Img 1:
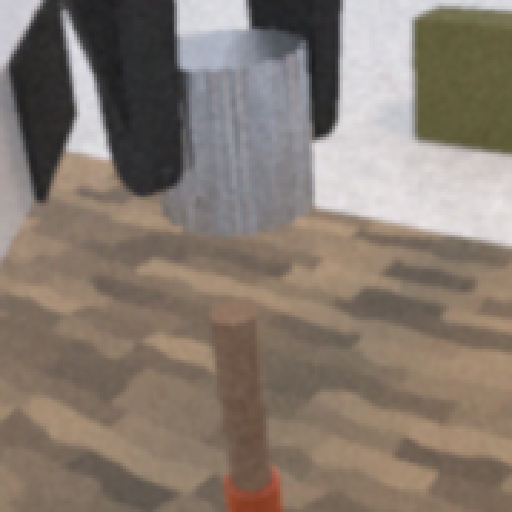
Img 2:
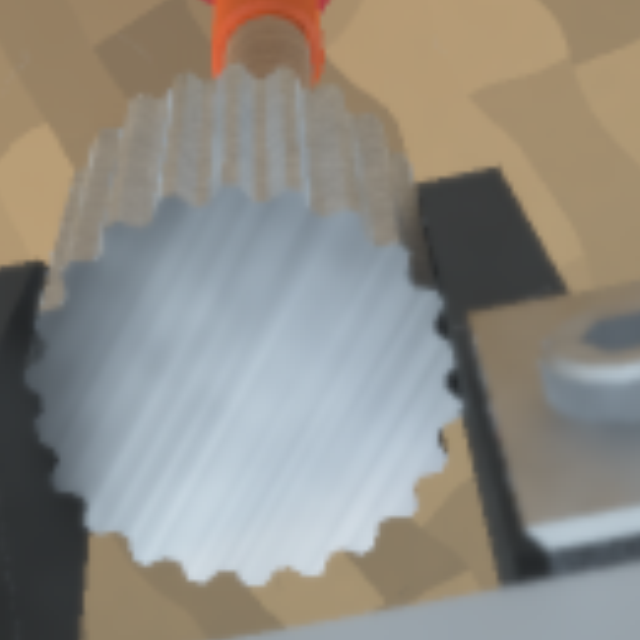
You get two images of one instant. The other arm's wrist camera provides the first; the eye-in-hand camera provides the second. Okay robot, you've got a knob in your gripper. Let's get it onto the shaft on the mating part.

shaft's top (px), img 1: (232, 312)
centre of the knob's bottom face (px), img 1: (238, 202)
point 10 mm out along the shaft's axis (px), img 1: (225, 248)
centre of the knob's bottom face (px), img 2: (244, 239)
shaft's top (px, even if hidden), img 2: (271, 181)
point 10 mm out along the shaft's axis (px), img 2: (272, 234)
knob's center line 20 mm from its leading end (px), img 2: (243, 387)
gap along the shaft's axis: 17 mm
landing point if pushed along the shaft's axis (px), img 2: (245, 146)
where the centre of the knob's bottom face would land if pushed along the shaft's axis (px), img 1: (249, 316)
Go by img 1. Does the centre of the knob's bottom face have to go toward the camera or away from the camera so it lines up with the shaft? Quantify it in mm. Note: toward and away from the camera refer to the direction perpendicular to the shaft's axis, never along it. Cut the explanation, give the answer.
away, 2 mm
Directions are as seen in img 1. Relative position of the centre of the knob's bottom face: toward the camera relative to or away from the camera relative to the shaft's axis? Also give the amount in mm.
toward, 2 mm
